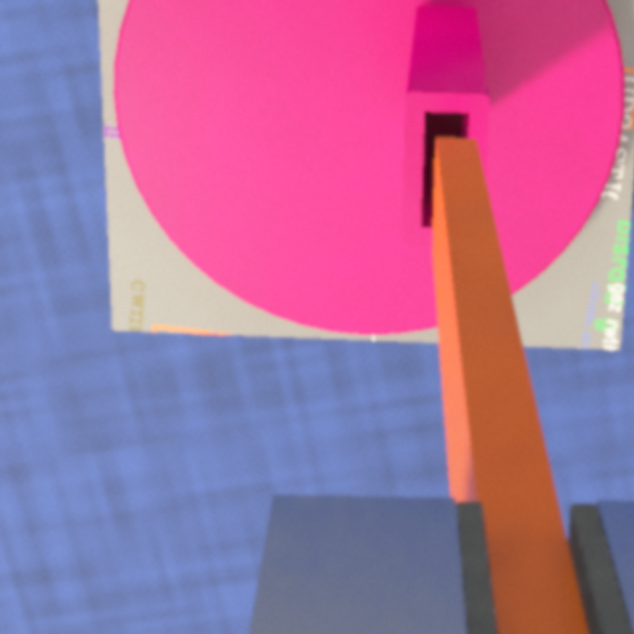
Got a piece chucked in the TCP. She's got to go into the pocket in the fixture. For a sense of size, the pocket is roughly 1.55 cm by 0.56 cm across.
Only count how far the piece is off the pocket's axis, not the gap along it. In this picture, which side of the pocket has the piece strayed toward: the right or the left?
It has strayed toward the right.
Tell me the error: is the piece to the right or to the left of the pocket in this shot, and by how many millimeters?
To the right, 1 millimeter
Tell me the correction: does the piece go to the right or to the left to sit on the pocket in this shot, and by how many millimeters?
To the left, 1 millimeter
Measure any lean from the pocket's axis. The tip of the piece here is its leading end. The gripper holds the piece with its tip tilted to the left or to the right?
The tip is tilted to the left.
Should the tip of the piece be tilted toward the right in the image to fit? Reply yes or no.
yes
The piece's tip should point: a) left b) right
b
